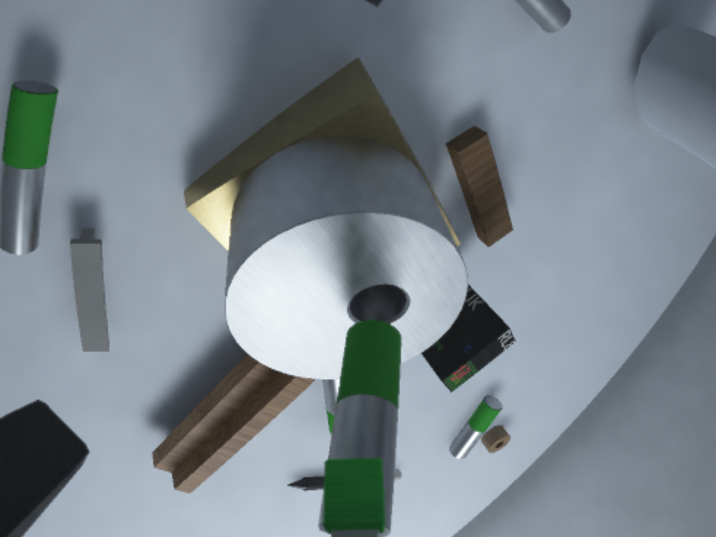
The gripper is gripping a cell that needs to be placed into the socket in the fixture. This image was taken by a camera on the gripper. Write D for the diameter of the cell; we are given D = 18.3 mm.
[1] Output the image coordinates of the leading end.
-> (373, 337)
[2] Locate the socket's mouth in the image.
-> (379, 306)
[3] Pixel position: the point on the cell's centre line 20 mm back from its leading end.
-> (369, 387)
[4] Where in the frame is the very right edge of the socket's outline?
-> (407, 299)
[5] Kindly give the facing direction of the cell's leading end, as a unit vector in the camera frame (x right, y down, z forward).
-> [0.10, -0.63, 0.77]
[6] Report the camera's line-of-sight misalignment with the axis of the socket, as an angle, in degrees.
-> 50
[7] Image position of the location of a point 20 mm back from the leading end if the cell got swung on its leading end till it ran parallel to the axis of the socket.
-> (385, 388)
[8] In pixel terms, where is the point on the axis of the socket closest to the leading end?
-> (384, 329)
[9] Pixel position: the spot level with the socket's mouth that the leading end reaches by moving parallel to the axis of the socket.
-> (368, 314)
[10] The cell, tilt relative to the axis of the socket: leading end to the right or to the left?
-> right
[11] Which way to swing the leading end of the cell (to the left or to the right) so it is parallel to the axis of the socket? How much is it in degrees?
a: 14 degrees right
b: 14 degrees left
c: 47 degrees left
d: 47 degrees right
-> b
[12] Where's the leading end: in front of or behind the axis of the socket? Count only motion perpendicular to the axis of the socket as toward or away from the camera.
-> behind
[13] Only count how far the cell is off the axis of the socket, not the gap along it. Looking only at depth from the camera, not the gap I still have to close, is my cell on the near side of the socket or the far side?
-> It's on the far side.
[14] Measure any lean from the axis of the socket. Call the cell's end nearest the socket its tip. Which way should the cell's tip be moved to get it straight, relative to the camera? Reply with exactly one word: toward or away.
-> toward
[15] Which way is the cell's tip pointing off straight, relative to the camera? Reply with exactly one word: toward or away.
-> away
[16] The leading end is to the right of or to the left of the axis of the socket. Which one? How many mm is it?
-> 4.0 mm left
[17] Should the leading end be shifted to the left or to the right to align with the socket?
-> right
